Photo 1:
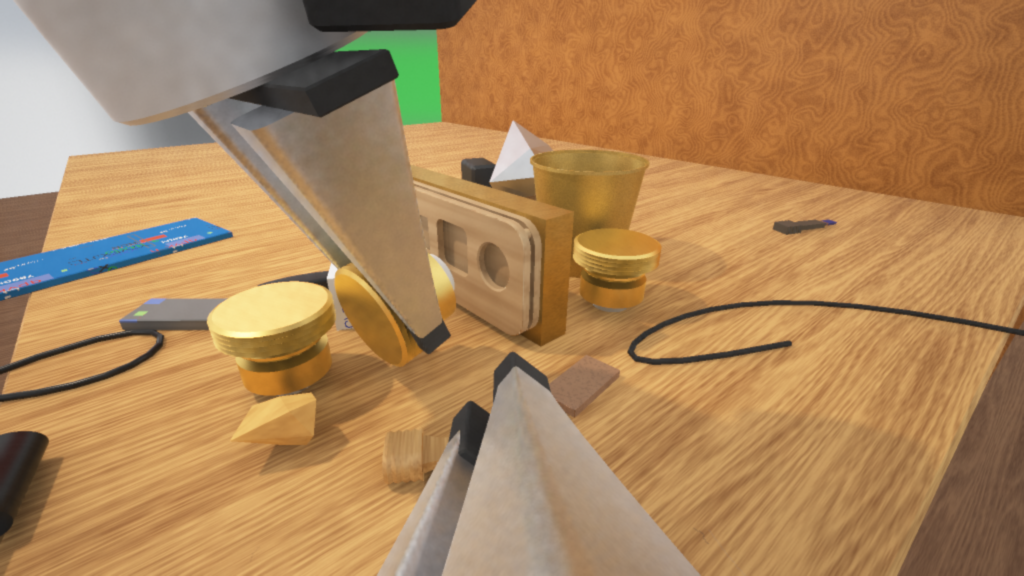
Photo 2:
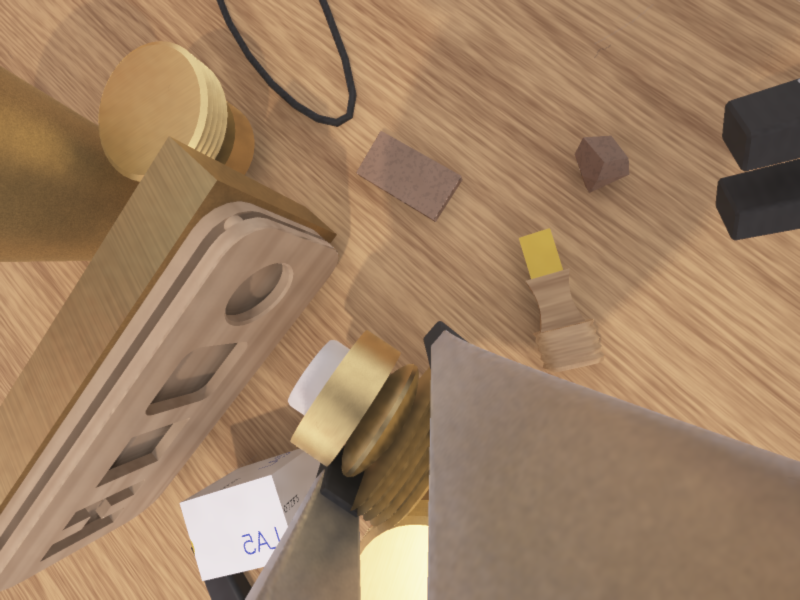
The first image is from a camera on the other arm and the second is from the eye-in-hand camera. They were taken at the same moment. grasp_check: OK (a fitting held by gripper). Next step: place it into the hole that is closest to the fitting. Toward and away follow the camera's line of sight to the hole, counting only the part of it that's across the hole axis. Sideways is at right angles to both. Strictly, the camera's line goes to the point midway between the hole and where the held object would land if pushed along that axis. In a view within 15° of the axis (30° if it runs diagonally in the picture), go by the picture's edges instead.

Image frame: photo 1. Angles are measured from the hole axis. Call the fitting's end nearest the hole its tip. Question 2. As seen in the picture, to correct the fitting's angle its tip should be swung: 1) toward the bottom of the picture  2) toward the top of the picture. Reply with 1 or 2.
1
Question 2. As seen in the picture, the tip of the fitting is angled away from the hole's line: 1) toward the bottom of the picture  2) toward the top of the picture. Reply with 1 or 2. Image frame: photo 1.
2
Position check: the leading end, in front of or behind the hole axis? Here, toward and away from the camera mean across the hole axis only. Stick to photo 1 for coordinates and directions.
Behind
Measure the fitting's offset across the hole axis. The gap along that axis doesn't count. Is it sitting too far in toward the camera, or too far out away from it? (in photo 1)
Too far out away from it
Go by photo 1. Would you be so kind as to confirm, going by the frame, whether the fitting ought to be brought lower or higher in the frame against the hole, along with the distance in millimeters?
Lower, 5 mm
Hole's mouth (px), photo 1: (492, 267)
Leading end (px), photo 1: (438, 274)
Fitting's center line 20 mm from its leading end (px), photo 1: (405, 296)
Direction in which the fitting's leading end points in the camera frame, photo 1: [0.67, -0.50, 0.55]
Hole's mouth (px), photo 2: (261, 295)
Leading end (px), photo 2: (311, 370)
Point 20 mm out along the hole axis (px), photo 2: (304, 337)
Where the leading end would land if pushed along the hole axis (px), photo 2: (246, 305)
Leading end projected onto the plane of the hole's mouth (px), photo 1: (486, 258)
